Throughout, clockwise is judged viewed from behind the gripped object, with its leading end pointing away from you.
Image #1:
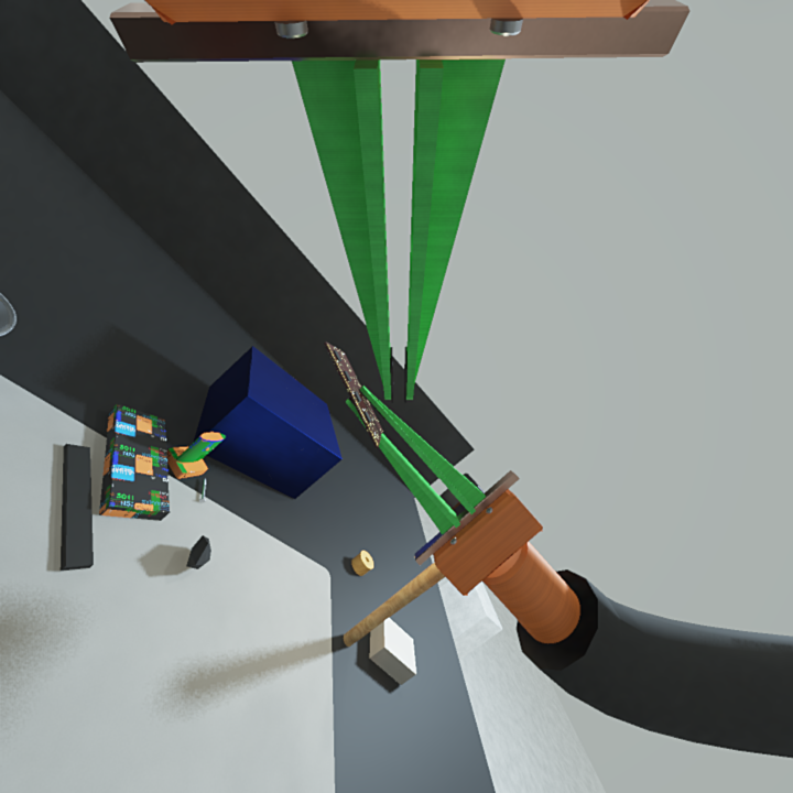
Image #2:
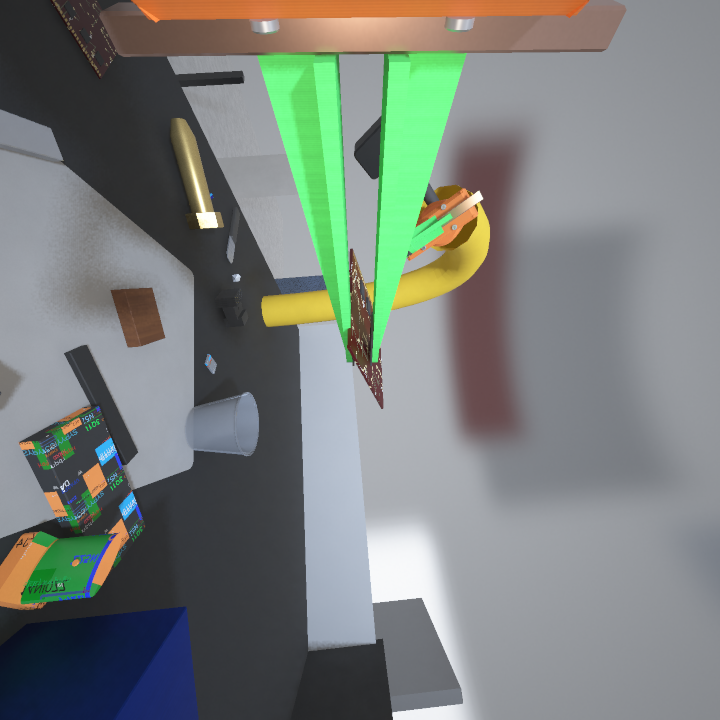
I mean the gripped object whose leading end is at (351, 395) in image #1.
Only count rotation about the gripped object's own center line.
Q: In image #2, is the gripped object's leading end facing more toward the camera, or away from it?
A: away
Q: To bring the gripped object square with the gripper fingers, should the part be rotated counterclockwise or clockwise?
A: clockwise
